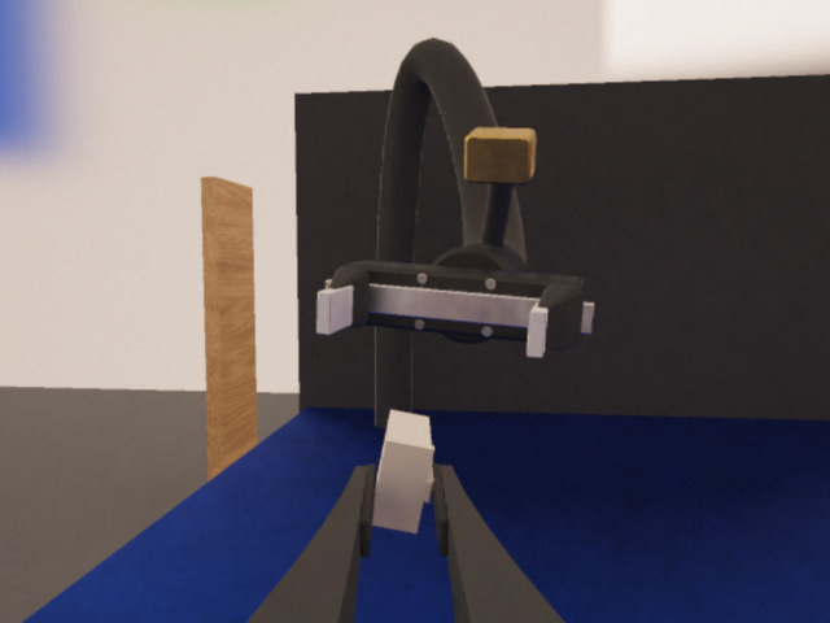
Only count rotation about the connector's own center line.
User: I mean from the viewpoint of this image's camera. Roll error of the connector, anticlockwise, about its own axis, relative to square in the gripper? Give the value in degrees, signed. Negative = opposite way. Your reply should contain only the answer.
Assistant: -11
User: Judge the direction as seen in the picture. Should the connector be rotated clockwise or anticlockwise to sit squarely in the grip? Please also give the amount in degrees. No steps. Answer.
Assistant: 11° anticlockwise
